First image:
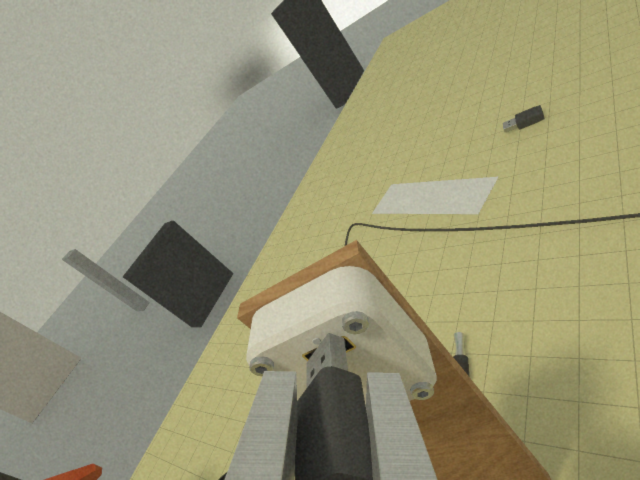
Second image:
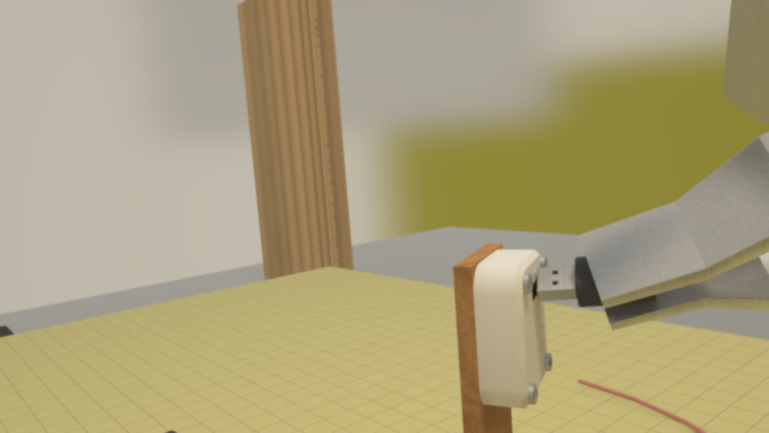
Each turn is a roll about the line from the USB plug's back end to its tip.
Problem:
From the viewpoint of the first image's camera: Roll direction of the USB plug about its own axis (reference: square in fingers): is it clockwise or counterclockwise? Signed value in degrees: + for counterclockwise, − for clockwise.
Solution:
-28.4
